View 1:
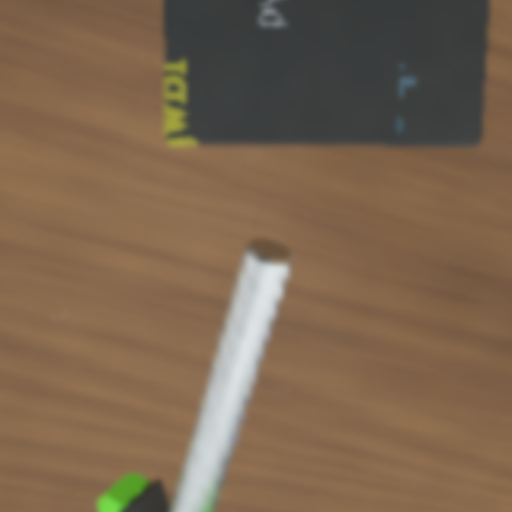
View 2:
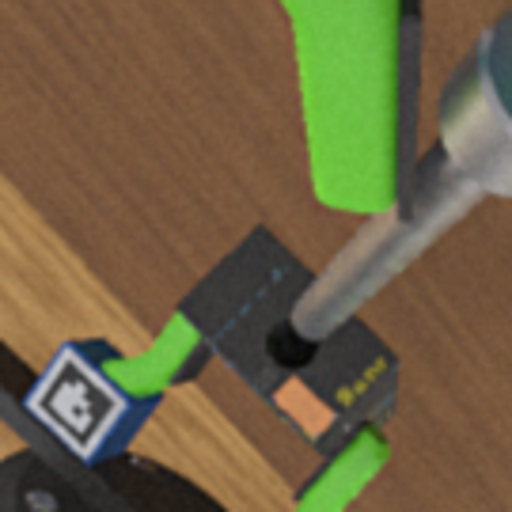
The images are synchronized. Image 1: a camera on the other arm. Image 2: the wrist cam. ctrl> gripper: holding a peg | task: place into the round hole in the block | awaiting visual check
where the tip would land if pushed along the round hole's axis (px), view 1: (271, 137)
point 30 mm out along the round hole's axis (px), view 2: (262, 280)
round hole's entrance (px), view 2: (293, 343)
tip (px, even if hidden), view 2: (312, 319)
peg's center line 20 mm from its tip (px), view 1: (228, 389)
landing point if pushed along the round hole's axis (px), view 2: (320, 341)
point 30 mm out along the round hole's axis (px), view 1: (294, 406)

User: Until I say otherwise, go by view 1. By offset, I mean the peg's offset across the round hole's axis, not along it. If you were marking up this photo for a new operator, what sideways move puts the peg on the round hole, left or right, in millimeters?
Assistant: Right, 2.9 mm

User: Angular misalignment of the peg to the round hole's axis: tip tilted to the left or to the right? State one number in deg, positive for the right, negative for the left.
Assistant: 15

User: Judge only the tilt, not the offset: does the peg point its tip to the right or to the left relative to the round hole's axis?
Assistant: right

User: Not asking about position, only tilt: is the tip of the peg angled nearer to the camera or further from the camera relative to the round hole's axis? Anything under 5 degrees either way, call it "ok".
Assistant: nearer

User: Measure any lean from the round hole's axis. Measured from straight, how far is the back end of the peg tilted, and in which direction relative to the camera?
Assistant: 13°, away from the camera

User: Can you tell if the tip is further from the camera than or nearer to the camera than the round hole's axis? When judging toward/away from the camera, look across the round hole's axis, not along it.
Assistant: further

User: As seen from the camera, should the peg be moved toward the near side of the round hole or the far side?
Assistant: near
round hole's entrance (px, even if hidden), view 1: (298, 139)
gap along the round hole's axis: 12.6 mm
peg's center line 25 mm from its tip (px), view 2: (370, 260)
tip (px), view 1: (270, 249)

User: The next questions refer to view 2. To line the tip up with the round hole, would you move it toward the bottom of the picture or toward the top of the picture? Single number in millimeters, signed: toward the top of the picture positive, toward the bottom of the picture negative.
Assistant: -0.4
